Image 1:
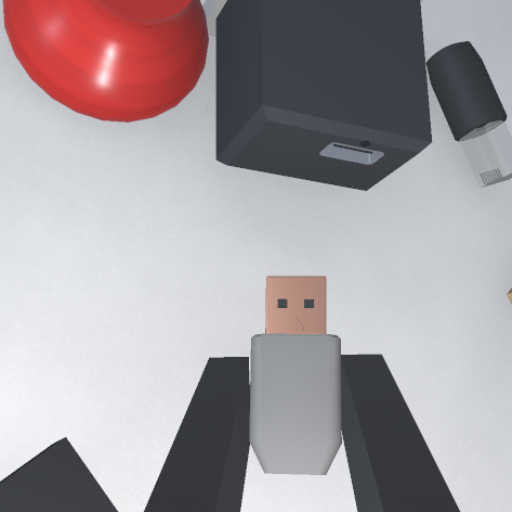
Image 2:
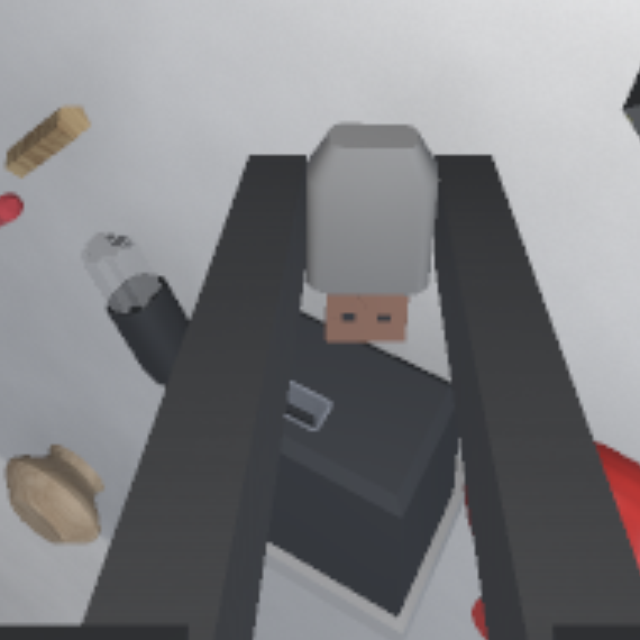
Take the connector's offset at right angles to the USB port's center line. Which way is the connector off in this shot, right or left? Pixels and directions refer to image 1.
It's off to the left.
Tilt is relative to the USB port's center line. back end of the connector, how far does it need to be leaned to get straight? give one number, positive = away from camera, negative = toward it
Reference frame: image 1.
-4°
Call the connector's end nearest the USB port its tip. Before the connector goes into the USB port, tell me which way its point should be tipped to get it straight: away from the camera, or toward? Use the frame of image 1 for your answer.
Away
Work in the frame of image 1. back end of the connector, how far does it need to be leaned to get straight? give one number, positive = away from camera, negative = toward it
-4°
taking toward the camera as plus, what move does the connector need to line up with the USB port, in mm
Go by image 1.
-7 mm
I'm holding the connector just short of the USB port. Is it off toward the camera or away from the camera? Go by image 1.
It's off toward the camera.
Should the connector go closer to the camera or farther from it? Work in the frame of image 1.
Farther
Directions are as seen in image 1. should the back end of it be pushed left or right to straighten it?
right
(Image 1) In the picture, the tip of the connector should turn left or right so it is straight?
left
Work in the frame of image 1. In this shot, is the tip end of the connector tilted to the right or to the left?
It's tilted to the right.
